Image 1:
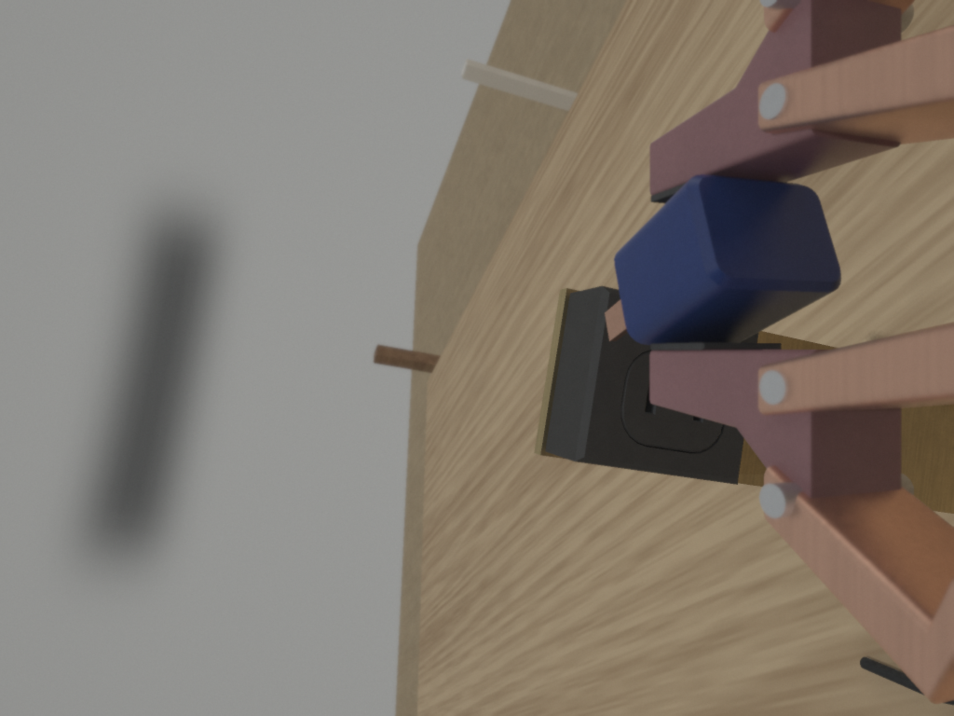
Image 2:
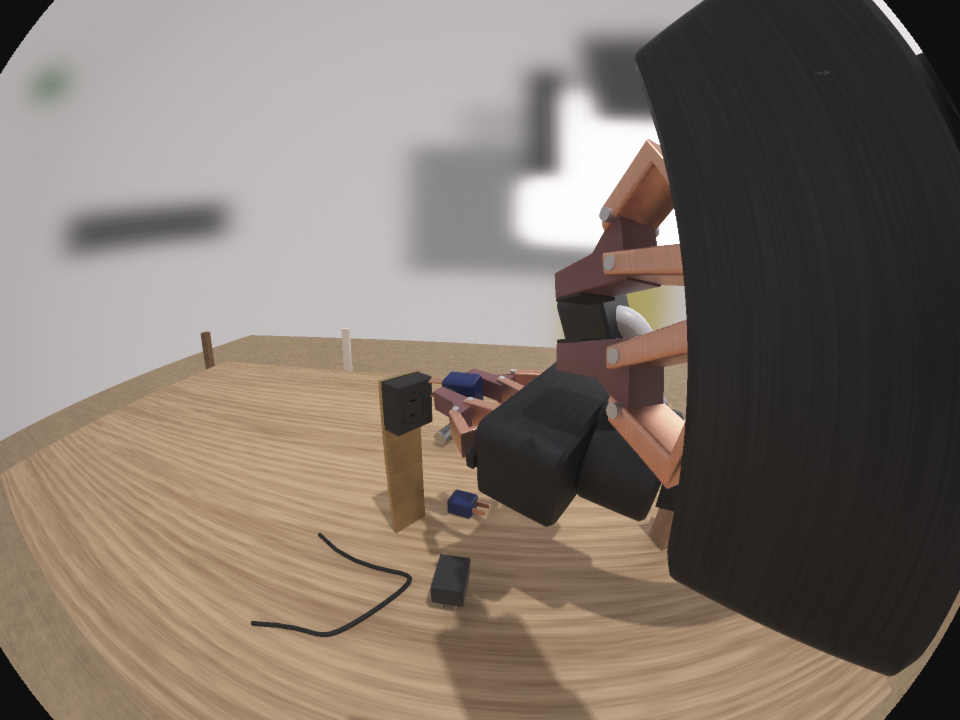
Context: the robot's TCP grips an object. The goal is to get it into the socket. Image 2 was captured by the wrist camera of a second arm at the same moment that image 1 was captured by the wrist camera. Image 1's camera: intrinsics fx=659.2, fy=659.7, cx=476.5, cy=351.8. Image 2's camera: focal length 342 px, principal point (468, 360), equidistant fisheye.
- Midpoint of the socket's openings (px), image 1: (676, 401)
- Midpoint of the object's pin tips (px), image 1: (636, 328)
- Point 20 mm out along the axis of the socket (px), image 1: (734, 408)
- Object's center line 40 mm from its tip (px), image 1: (762, 235)
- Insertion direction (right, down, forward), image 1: [-0.28, 0.01, 0.96]
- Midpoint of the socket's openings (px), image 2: (413, 408)
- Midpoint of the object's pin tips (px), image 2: (430, 387)
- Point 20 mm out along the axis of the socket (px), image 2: (430, 415)
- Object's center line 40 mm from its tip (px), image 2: (476, 392)
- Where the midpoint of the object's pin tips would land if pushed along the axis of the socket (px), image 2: (425, 385)
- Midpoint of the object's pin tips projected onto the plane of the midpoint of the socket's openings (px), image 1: (620, 329)
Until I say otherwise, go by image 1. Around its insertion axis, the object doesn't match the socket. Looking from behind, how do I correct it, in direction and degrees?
Clockwise by 10°
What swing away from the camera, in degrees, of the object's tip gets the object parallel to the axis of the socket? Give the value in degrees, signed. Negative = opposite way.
0
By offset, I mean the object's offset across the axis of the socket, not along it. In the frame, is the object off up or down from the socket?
up
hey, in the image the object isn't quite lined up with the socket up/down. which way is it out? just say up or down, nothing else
up
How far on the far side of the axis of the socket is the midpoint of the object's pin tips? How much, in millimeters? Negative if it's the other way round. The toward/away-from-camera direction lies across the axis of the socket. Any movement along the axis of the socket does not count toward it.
-14
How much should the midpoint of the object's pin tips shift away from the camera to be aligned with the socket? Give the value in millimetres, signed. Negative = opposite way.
14
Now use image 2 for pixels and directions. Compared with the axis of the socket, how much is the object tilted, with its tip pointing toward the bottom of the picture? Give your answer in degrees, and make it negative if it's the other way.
12
